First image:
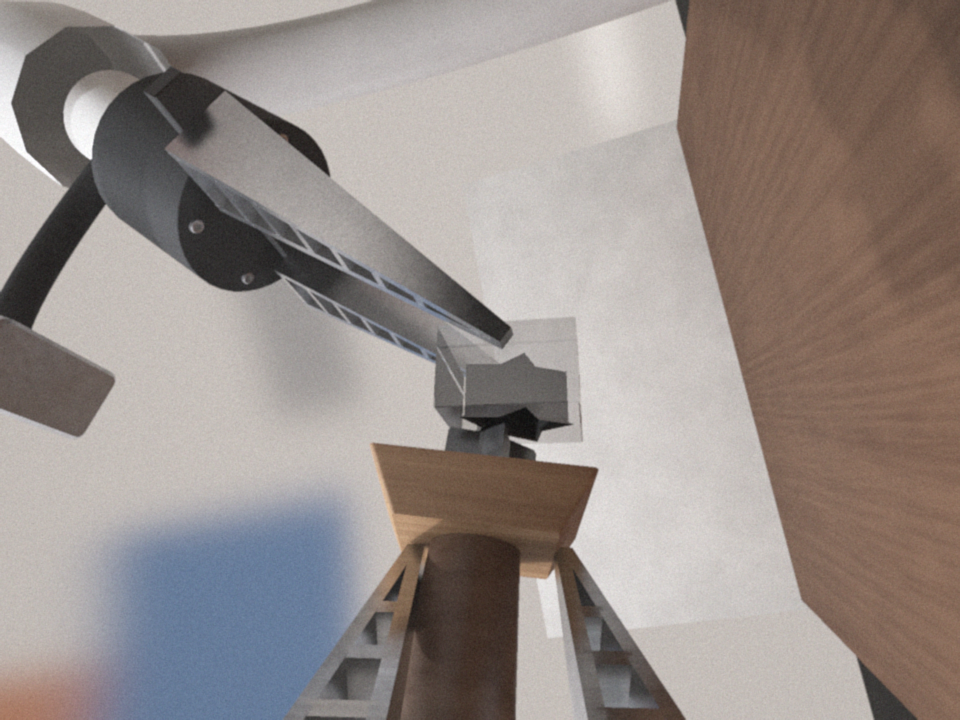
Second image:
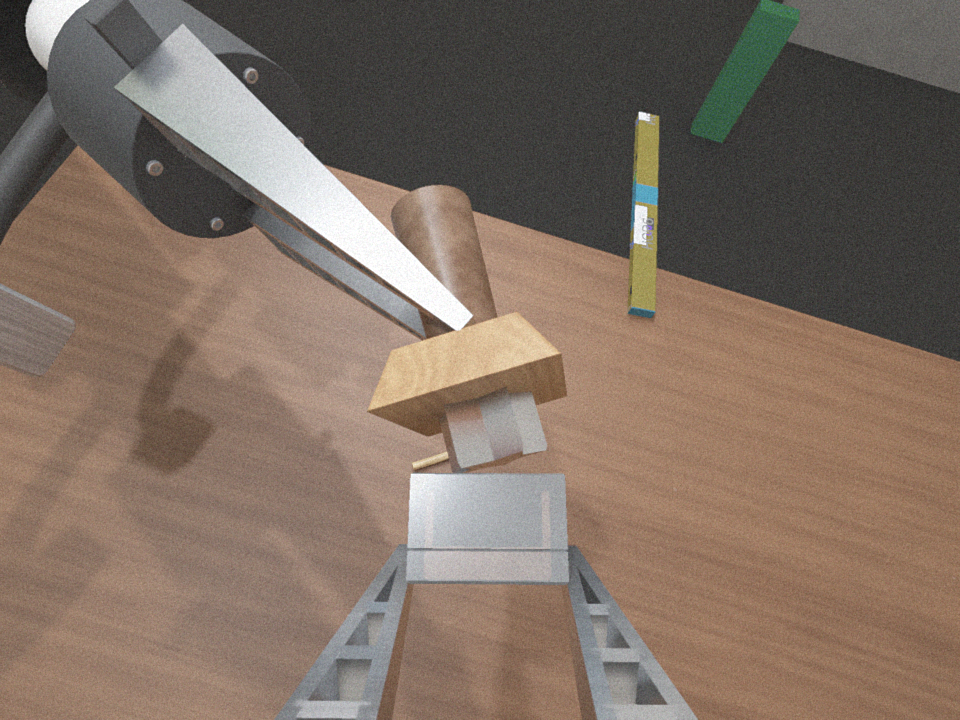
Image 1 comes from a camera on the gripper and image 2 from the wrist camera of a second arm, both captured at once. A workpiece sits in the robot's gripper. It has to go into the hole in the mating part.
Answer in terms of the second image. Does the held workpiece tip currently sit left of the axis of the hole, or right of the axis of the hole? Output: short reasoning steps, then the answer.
Leading end at (498, 462), hole at (487, 483)
Gap along the axis ≈ 4.5 mm
Pushed straight in, it lands at (498, 479)
Its miss has a component of 10.5 px right
Scale that way ≈ 3.7 px/mm
Offset = 10.5 / 3.7 = 2.8 mm
=> right

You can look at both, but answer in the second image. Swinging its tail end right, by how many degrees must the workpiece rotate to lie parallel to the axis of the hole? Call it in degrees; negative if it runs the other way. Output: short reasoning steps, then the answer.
Leading end at (498, 462)
50 mm back along its center line: (452, 293)
If it were straight, that would be at (497, 291)
The difference has a component of 44.8 px left
At about 3.43 px/mm, that's 44.8 / 3.43 = 13.1 mm
Its tail end leans asin(13.1 / 50) = 15° that way, so its leading end points right
=> 15

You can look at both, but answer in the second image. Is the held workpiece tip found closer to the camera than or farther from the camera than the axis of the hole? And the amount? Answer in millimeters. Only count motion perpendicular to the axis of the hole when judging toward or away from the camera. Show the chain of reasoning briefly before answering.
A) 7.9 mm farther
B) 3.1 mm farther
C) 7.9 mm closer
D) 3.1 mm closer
The second image: leading end at (498, 462), hole at (487, 483)
The first image: leading end at (488, 444), hole at (513, 426)
Let g be the gap along the axis, d the offset away from the second image's camera, and s the offset to the right in the second image
s ≈ 2.8 mm
In the second image it looks 5.5 mm out along the axis: 0.99 g - 0.12 d = 5.5
In the first image it looks -7.5 mm across the axis (right is positive): 0.99 d + 0.12 s = -7.5
Solving: g = 4.6 mm, d = -7.9 mm
=> C

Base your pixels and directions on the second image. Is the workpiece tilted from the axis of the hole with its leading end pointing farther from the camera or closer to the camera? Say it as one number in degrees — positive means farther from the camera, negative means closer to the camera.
3

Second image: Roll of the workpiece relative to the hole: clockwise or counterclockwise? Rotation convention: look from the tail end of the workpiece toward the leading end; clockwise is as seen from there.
clockwise

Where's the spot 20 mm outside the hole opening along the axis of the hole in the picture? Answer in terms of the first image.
(513, 494)

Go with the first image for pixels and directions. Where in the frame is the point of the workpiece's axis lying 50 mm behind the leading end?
(465, 620)

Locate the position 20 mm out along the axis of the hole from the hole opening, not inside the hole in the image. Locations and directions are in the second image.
(488, 412)

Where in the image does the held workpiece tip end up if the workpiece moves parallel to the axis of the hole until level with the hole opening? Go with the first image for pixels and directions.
(488, 430)
